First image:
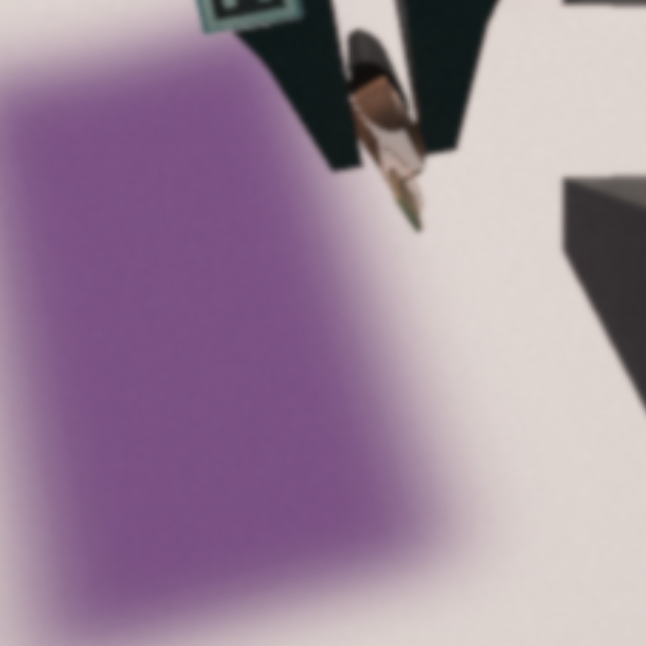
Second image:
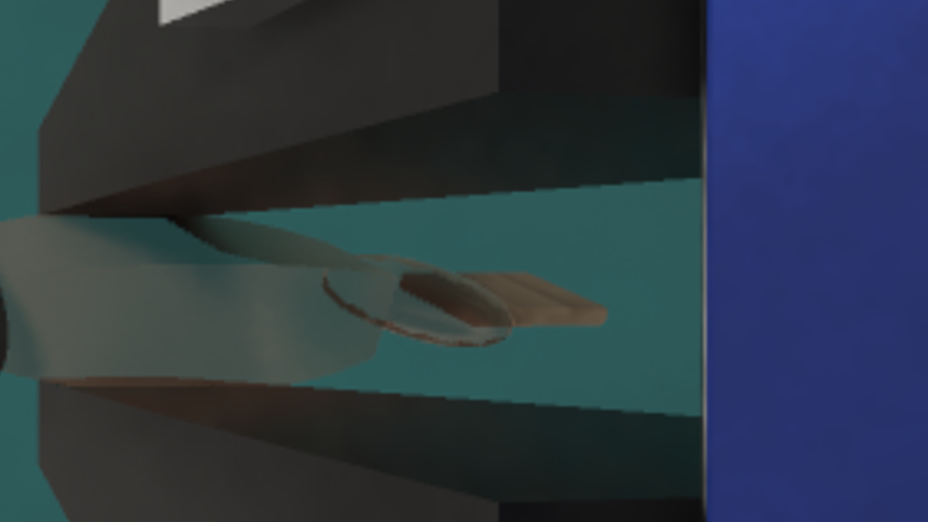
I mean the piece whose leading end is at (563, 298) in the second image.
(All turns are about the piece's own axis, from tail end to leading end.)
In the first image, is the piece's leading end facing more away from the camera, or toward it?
toward
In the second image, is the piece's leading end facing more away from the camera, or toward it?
away
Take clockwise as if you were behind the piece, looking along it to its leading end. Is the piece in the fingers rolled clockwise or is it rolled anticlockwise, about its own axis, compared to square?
clockwise
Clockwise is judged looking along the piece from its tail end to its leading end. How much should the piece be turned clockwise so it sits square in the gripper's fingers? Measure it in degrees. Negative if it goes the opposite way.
-21
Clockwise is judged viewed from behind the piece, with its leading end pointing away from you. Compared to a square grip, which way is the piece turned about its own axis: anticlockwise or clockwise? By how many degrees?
clockwise, 21 deg
